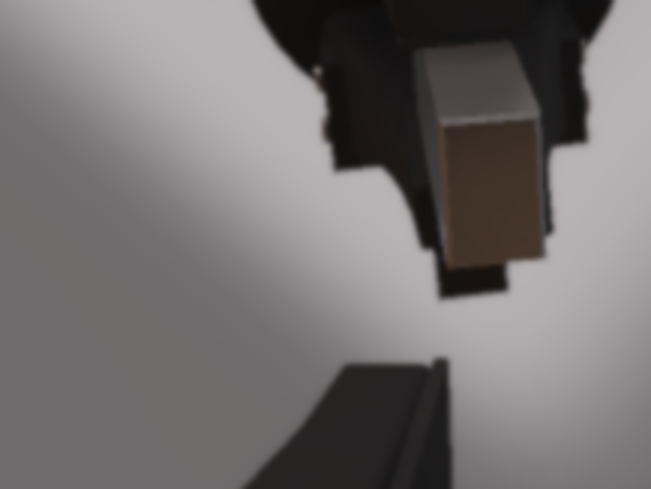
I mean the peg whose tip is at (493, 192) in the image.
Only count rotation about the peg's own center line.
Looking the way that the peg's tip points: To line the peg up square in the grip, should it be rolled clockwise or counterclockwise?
Clockwise
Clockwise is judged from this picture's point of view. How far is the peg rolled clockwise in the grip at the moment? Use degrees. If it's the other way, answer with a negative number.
2
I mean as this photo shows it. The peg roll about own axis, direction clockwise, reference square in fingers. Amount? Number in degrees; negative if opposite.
2
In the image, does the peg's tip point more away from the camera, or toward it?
Toward
